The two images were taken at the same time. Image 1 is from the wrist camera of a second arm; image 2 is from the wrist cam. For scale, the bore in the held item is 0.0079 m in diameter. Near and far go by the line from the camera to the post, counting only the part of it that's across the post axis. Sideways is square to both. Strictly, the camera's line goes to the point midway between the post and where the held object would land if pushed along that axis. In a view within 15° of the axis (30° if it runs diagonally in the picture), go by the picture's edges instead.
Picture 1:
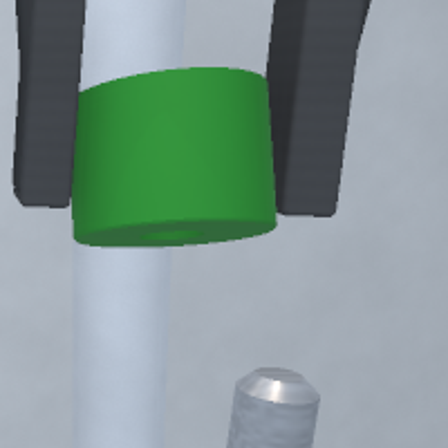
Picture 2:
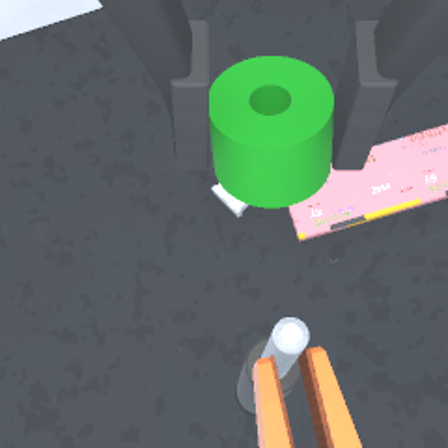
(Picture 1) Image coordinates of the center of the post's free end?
(279, 374)
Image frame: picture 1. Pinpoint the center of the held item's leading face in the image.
(171, 235)
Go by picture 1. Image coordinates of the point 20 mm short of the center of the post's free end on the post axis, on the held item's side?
(311, 166)
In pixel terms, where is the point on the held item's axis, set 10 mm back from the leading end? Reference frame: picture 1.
(166, 159)
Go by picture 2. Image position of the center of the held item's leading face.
(272, 161)
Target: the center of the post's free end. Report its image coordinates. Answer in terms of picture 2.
(291, 334)
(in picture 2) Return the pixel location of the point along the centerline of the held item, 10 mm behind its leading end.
(271, 129)
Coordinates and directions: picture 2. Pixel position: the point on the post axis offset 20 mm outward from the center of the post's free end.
(301, 316)
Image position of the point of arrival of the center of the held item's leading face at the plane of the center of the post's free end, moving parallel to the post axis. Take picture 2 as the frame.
(270, 171)
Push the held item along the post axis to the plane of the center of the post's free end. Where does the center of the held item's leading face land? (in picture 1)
(165, 282)
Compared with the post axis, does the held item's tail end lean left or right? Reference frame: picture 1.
left
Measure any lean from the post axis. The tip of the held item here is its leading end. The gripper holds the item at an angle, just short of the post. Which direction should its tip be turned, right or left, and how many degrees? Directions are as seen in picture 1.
Left, 10 degrees
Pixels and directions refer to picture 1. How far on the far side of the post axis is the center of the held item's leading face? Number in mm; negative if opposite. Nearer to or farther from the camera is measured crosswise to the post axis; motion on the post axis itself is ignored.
+32
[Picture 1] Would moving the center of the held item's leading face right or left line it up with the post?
right
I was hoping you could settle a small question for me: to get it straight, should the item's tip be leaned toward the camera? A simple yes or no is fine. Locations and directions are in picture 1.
No
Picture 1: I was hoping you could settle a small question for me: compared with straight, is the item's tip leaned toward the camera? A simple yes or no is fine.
Yes
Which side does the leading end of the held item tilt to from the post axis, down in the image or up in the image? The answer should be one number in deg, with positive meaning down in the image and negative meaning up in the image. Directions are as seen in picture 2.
+20
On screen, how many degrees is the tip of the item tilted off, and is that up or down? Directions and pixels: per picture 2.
20°, down
